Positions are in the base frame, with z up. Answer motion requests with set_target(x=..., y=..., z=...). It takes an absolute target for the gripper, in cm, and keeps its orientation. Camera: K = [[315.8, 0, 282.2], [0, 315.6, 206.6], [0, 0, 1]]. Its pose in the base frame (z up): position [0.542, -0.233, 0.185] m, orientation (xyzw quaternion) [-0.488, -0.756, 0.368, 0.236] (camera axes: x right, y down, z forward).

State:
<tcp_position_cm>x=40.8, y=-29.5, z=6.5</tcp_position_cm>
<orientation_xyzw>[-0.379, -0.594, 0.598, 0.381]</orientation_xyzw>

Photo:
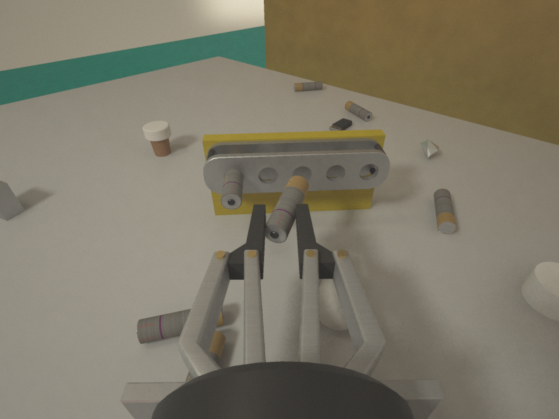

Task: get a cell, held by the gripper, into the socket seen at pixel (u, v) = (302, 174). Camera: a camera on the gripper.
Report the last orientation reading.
[-0.379, -0.594, 0.598, 0.381]
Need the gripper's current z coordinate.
6.5 cm
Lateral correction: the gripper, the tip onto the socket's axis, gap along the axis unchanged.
set_target(x=40.5, y=-29.0, z=5.6)
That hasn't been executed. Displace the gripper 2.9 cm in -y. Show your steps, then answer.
Now at x=40.8, y=-29.5, z=6.5
Move by x=0.0, y=-2.9, z=0.0
x: 40.8 + 0.0 = 40.8
y: -29.5 - 2.9 = -32.4
z: 6.5 + 0.0 = 6.5
Answer: set_target(x=40.8, y=-32.4, z=6.5)
